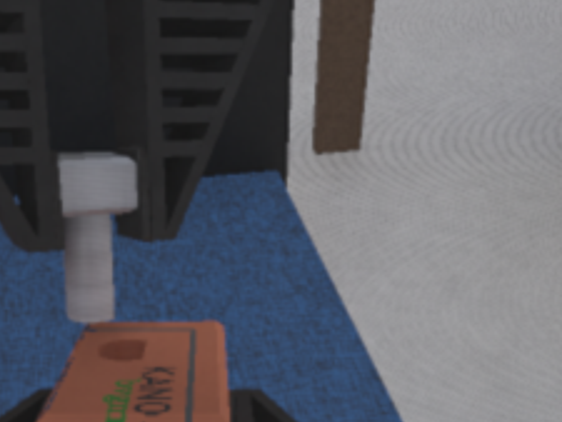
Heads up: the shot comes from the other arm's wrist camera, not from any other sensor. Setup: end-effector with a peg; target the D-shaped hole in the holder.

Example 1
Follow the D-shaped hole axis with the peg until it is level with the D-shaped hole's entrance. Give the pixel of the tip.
[93, 323]

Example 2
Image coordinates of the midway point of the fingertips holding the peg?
[92, 241]

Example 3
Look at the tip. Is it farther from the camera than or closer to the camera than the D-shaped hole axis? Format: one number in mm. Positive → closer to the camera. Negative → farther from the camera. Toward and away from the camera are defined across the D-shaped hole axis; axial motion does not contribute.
-14.0

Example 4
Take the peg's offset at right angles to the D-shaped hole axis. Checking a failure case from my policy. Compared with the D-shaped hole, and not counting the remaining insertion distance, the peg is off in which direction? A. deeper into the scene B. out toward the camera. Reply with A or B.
A

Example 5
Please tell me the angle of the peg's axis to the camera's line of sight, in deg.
73

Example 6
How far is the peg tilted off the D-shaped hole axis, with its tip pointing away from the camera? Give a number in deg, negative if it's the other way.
0

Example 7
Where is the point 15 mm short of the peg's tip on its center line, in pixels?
[89, 230]

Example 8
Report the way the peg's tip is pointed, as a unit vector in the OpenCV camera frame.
[0.01, 0.96, 0.26]

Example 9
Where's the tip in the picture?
[93, 315]

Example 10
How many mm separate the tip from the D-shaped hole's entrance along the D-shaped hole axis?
1.5 mm

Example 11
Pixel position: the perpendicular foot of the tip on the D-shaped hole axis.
[126, 340]

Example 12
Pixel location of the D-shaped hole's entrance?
[126, 349]

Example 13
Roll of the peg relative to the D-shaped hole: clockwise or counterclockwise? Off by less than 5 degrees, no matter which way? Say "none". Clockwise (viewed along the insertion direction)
counterclockwise

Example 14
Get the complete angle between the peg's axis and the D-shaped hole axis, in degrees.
0
